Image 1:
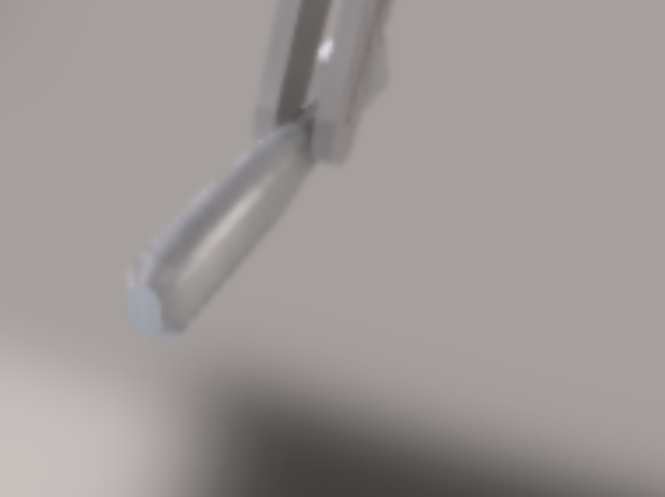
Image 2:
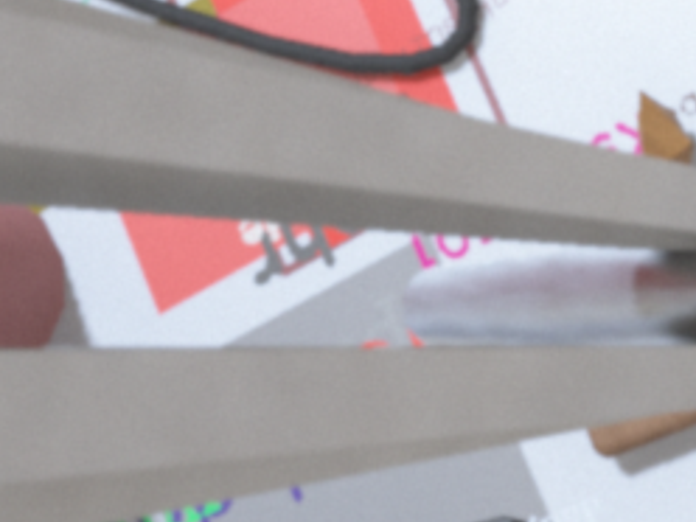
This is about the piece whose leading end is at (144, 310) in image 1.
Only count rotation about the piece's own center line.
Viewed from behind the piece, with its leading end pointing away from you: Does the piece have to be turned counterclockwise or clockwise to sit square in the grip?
counterclockwise
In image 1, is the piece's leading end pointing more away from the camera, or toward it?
toward
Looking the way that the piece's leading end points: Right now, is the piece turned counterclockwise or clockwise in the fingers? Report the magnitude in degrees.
clockwise, 7°
